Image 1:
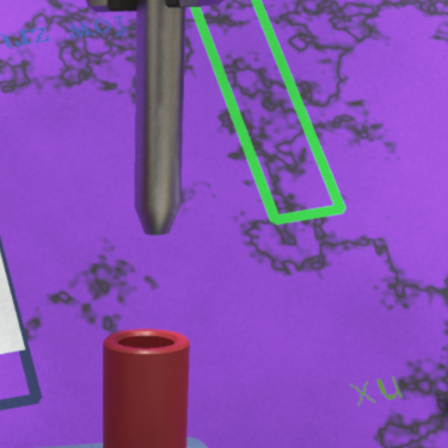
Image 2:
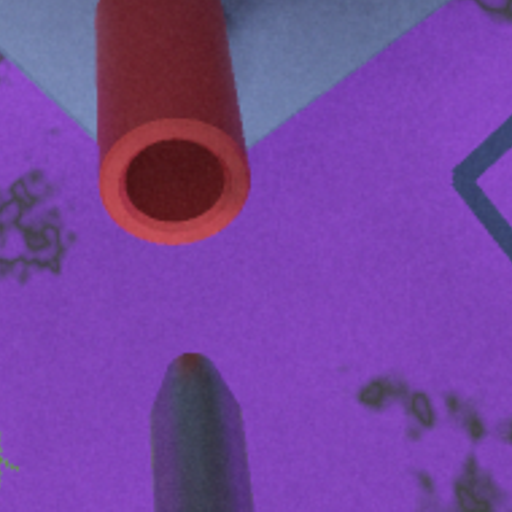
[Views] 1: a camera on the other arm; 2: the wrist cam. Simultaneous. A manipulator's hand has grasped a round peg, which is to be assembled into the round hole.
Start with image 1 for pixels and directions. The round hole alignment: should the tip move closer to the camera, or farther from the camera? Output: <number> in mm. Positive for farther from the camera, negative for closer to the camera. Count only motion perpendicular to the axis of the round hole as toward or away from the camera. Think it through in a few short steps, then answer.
Image 1: tip at [156, 232], round hole at [146, 339]
Image 2: tip at [191, 372], round hole at [175, 185]
Let g be the gap along the axis, d the offset away from image 1's camera, and s the offset to the right in image 1
s ≈ 1.3 mm
In image 1 it looks 15.6 mm out along the axis: 0.96 g + 0.27 d = 15.6
In image 2 it looks 12.5 mm out along the axis: 0.65 g + 0.71 d + 0.27 s = 12.5
Solving: g = 15.4 mm, d = 3.0 mm
Answer: -3.0

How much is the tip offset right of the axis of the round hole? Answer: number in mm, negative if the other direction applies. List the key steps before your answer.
Tip at [156, 232], round hole at [146, 339]
Gap along the axis ≈ 15.3 mm
Pushed straight in, it lands at [154, 334]
Its miss has a component of 8.6 px right
Scale that way ≈ 6.81 px/mm
Offset = 8.6 / 6.81 = 1.3 mm
Answer: +1.3
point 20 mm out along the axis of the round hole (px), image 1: [148, 204]
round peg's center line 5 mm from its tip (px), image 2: [197, 432]
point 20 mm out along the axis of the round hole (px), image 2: [194, 391]
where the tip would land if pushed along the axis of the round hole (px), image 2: [176, 217]

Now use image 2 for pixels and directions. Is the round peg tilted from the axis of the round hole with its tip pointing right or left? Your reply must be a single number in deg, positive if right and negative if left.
0

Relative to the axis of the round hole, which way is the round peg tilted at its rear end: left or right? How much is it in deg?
0°

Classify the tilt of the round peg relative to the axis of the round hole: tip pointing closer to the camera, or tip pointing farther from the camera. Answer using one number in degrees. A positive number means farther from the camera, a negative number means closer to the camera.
0
